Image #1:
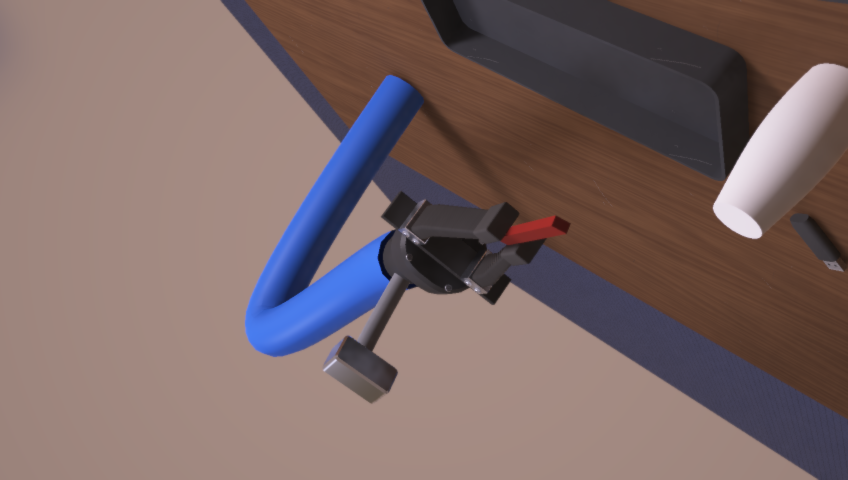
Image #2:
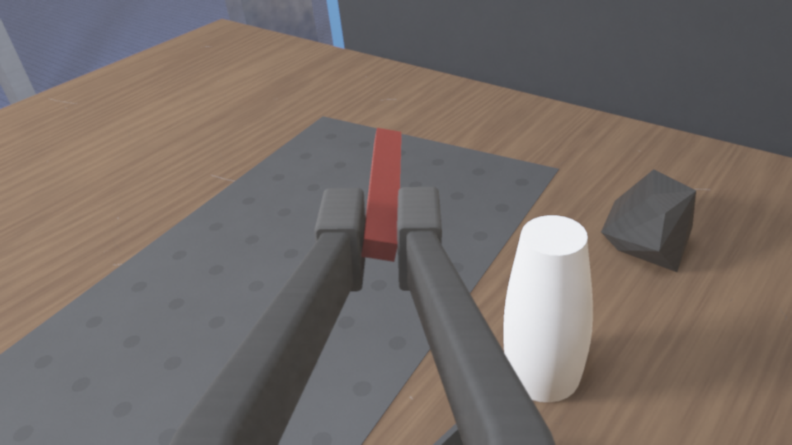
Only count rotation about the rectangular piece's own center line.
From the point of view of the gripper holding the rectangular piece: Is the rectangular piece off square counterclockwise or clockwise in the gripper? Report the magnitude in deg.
12° clockwise
